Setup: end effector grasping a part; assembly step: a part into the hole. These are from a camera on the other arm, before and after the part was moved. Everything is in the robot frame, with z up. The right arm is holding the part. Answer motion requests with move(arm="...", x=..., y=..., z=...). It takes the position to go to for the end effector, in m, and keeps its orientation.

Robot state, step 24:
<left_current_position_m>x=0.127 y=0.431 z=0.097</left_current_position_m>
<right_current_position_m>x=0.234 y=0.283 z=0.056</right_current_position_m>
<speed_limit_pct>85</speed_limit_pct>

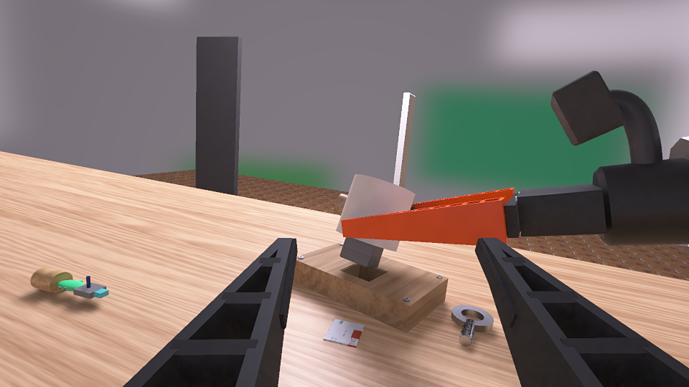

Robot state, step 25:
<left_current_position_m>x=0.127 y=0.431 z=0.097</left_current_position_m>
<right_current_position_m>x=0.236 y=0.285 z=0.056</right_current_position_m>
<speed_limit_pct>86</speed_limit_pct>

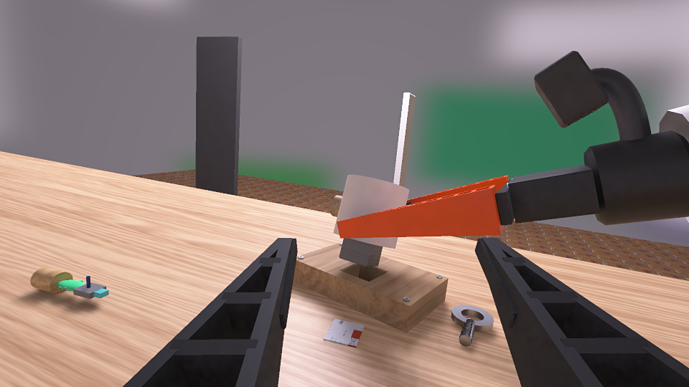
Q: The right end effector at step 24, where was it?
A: x=0.234 y=0.283 z=0.056
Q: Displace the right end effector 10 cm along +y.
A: move(arm="right", x=0.236, y=0.385, z=0.056)
